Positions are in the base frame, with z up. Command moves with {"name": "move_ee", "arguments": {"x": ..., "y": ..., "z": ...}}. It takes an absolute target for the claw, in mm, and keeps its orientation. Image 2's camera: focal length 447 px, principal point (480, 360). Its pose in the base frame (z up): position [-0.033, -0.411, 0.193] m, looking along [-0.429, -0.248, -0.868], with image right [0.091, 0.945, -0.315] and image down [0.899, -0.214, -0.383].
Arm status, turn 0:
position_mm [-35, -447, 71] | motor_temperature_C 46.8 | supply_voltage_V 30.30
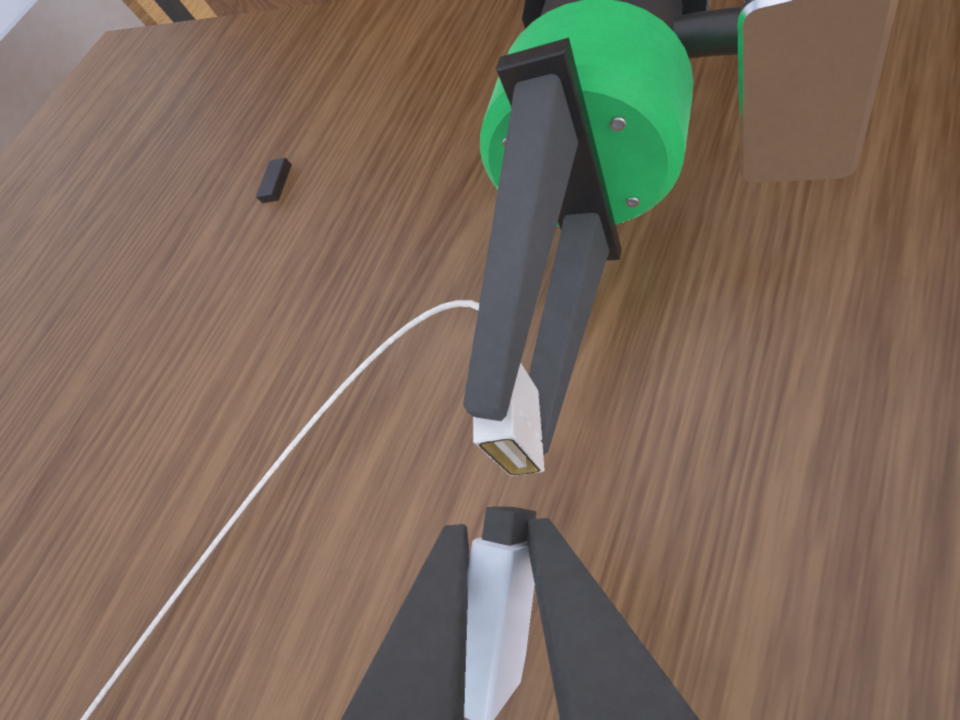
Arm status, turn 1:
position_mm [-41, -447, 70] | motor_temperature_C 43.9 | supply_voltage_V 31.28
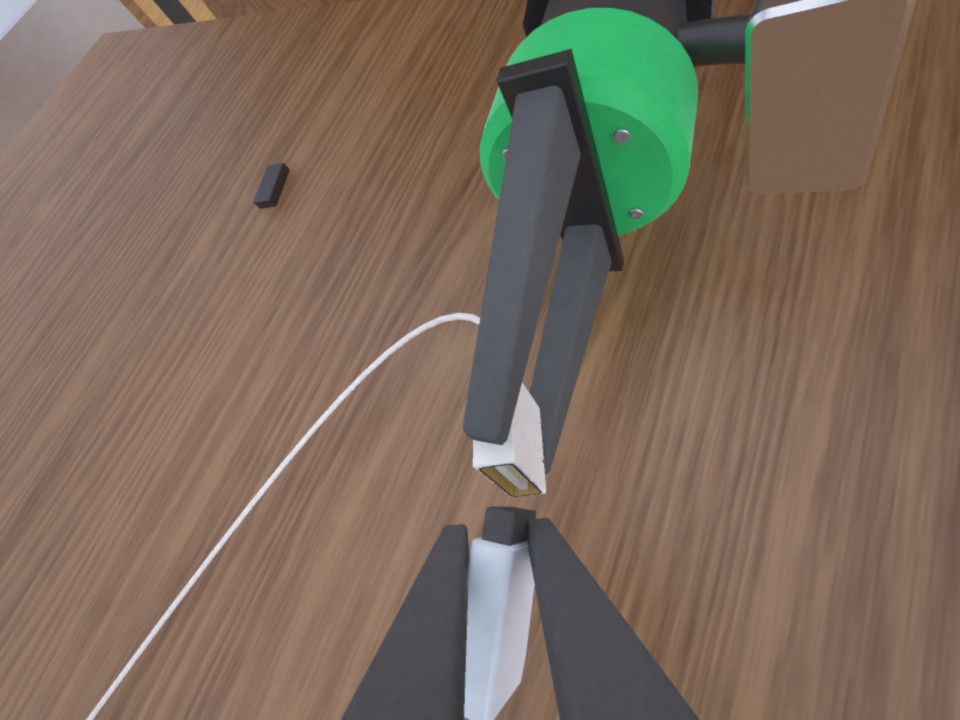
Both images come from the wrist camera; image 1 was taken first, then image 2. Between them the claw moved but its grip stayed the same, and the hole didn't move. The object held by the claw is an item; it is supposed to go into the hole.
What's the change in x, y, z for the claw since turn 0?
[-6, 0, -1]

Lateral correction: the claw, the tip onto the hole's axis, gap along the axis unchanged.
{"name": "move_ee", "arguments": {"x": -42, "y": -445, "z": 76}}
